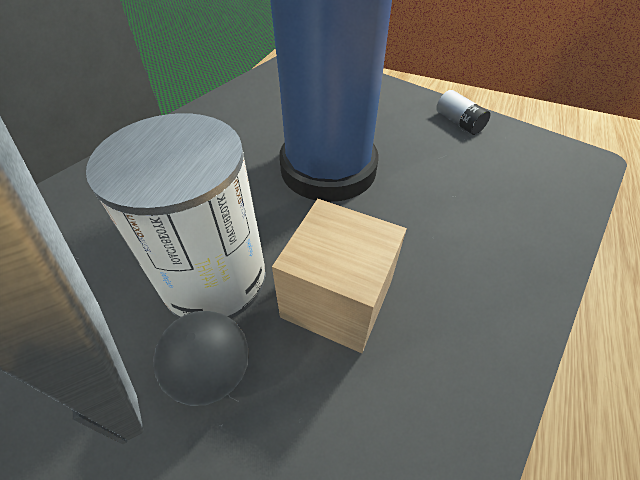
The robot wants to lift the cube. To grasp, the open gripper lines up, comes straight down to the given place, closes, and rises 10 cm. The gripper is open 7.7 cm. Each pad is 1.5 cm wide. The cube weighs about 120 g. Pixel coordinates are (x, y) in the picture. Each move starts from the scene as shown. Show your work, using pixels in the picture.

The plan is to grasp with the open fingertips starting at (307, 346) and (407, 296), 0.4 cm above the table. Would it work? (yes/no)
Way in: clear.
The fingers overlap it by 5.5 cm from their tips.
They meet a corner or a slope.
That's too steep for friction to hold.
Answer: no

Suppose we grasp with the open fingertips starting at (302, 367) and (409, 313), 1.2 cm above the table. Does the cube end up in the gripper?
Way in: clear.
The fingers overlap it by 4.7 cm from their tips.
They meet a corner or a slope.
That's too steep for friction to hold.
Answer: No
